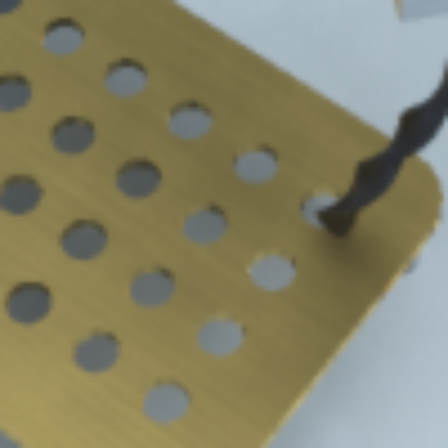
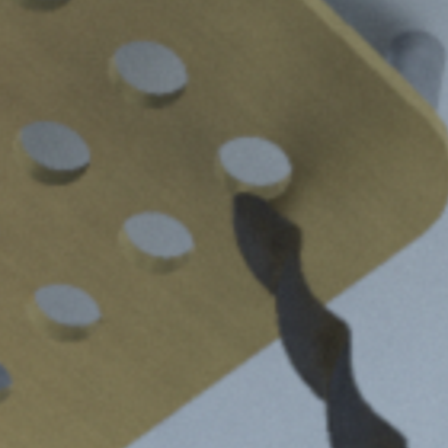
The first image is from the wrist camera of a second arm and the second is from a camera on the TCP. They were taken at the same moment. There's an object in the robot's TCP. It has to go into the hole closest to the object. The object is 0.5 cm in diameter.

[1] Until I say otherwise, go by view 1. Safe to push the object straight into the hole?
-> No. Tilt the object's tail end 24 deg left and 4 deg closer to the camera, pivoting on its leading end. Shift the object 0.9 mm left and 3.0 mm farther from the camera. Then slide it straight in.
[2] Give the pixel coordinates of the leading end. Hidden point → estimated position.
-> (330, 224)
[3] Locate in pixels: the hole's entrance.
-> (323, 207)
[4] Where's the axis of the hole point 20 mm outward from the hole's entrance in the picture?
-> (324, 129)
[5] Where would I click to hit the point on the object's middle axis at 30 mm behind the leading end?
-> (436, 104)
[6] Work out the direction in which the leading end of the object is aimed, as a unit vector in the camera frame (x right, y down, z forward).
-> [-0.39, 0.56, 0.73]
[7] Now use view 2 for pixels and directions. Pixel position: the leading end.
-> (256, 209)
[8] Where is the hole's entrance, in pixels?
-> (252, 169)
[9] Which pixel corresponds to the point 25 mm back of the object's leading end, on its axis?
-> (352, 412)
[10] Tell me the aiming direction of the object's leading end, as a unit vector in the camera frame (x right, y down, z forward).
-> [-0.39, -0.52, 0.76]
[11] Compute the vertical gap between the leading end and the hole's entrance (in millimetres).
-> 0.9 mm
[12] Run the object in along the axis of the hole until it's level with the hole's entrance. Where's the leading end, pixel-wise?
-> (258, 202)
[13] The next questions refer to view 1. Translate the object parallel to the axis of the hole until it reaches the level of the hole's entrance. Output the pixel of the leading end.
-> (330, 227)
